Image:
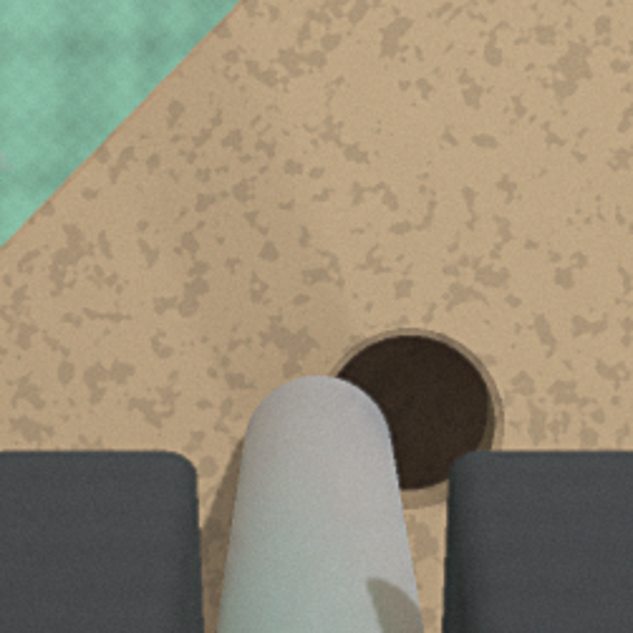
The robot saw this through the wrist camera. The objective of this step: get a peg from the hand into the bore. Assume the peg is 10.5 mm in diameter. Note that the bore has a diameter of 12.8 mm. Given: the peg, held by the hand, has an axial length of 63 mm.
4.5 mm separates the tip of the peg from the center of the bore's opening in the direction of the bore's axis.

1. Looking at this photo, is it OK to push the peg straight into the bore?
No. Move the peg 7 mm right and 1 mm up in the image. Then slide it straight in.
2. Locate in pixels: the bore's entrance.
(409, 423)
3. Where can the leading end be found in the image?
(317, 450)
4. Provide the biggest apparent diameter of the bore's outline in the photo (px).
175
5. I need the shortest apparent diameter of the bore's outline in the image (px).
171
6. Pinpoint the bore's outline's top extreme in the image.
(409, 336)
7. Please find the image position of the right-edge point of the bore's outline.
(496, 423)
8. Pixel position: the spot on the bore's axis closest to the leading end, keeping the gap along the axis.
(413, 438)
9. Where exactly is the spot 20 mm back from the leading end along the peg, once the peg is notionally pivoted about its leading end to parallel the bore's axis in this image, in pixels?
(316, 534)
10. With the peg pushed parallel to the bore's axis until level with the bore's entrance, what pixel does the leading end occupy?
(317, 434)
